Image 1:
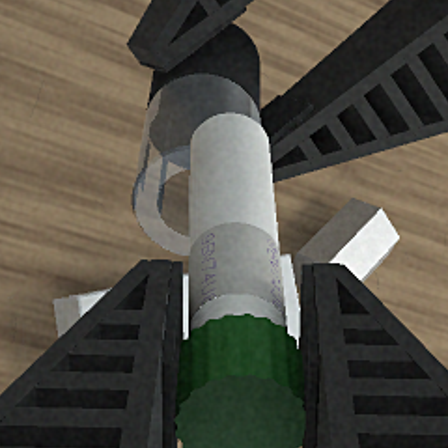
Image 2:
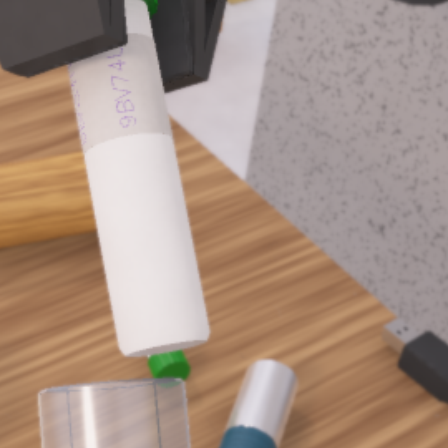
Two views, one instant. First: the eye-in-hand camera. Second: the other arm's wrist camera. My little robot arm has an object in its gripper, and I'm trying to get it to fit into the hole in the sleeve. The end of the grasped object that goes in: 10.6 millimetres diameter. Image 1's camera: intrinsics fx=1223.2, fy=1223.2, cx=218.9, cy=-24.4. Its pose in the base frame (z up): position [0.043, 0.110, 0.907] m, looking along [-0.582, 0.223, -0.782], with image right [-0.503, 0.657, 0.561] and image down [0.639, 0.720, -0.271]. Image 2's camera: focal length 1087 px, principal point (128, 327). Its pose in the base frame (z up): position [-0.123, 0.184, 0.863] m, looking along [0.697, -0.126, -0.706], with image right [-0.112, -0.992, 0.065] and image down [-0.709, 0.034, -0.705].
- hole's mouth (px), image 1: (196, 203)
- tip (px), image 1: (229, 143)
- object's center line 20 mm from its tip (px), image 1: (233, 238)
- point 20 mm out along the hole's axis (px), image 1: (189, 290)
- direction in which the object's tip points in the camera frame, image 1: [-0.02, -0.44, 0.90]
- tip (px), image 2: (166, 348)
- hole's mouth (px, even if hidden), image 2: (111, 385)
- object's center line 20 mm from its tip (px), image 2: (134, 180)
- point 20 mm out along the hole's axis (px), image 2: (97, 226)
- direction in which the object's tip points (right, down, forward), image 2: [0.18, 0.98, -0.12]
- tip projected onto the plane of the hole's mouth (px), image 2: (168, 375)
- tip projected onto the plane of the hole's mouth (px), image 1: (229, 132)

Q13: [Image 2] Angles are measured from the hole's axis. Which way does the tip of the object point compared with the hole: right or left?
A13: Right

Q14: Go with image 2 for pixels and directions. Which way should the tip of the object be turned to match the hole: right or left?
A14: Left

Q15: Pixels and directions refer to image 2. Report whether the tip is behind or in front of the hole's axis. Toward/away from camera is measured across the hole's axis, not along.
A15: in front

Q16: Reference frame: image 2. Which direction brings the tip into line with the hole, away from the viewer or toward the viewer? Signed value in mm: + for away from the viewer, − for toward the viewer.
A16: 10.1
